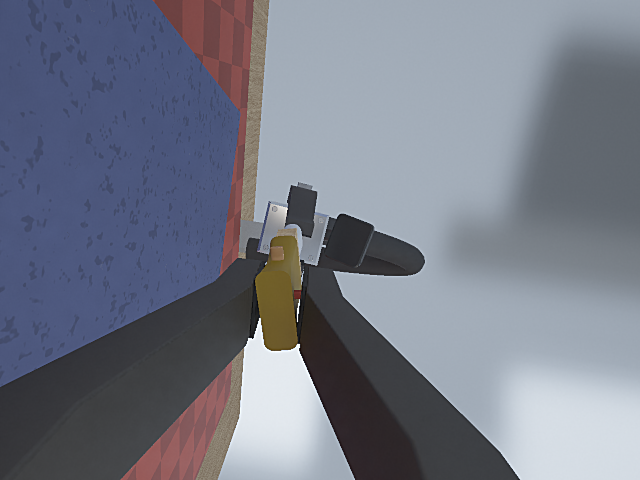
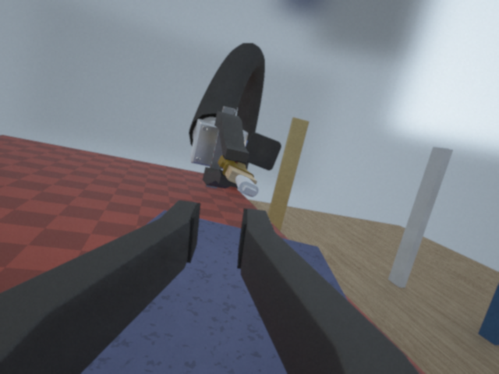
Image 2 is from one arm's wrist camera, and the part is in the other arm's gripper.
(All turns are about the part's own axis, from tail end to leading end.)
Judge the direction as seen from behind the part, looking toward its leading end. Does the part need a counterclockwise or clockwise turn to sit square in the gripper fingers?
clockwise
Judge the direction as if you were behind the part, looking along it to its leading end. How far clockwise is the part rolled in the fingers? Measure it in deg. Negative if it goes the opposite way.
-12
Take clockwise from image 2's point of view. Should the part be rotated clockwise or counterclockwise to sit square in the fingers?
counterclockwise
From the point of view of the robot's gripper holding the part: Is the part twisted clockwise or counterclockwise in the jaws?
counterclockwise
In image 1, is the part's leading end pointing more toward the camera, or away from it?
away
